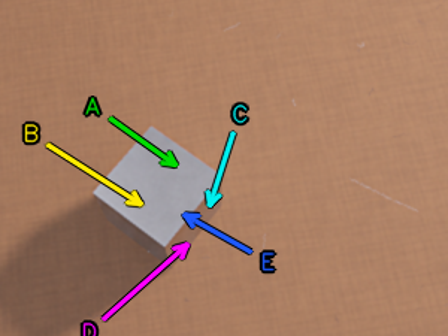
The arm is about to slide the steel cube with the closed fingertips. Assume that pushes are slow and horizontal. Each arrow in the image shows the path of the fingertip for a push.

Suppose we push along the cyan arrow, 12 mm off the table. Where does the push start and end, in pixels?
From (233, 133) to (209, 205)

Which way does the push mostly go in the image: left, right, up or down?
down

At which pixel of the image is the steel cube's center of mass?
(161, 199)

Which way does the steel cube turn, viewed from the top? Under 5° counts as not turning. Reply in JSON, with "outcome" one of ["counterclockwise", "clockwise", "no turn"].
{"outcome": "clockwise"}
